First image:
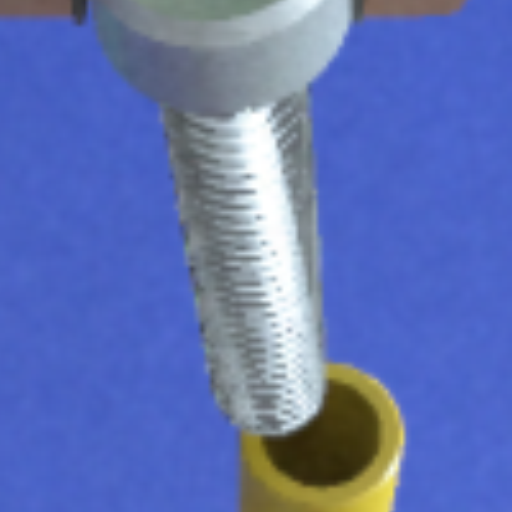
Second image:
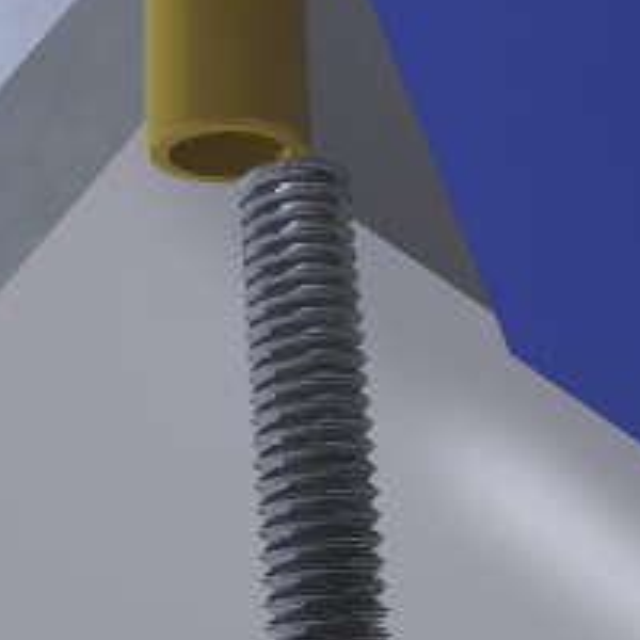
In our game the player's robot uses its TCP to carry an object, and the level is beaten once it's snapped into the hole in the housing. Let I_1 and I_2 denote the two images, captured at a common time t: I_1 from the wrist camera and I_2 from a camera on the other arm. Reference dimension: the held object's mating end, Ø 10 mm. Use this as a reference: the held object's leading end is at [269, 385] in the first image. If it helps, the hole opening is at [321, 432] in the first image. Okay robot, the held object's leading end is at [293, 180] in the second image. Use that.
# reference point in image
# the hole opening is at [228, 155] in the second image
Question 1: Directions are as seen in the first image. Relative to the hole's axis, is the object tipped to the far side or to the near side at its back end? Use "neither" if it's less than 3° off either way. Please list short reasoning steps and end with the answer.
If it were straight, the object would be seen about 28° from end-on
It's seen about 24° from end-on
Its back end leans 28 - 24 = 4° to the near side, so its leading end points to the far side
=> near side
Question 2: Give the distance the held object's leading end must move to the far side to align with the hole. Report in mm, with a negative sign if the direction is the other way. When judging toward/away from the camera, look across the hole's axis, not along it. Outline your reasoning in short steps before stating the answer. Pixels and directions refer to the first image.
The first image: leading end at [269, 385], hole at [321, 432]
The second image: leading end at [293, 180], hole at [228, 155]
Let g be the gap along the axis, d the offset away from the first image's camera, and s the offset to the right in the first image
s ≈ -4.8 mm
In the first image it looks 3.5 mm out along the axis: 0.45 g + 0.89 d + 0.03 s = 3.5
In the second image it looks 2.2 mm out along the axis: 0.93 g + 0.35 d + 0.12 s = 2.2
Solving: g = 1.8 mm, d = 3.2 mm
=> -3.2
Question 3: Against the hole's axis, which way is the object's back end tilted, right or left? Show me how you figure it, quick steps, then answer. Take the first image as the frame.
Leading end at [269, 385]
50 mm back along its center line: [228, 48]
If it were straight, that would be at [287, 3]
The difference has a component of 54.9 px left
At about 16.16 px/mm, that's 54.9 / 16.16 = 3.4 mm
Its back end leans asin(3.4 / 50) = 4° that way, so its leading end points right
=> left
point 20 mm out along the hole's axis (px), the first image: [333, 314]
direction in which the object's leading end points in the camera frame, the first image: [0.08, 0.25, 0.96]
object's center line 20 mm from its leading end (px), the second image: [310, 404]
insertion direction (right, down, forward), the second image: [-0.01, -0.97, 0.25]
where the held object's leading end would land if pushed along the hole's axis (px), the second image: [292, 161]
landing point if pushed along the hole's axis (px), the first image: [268, 395]
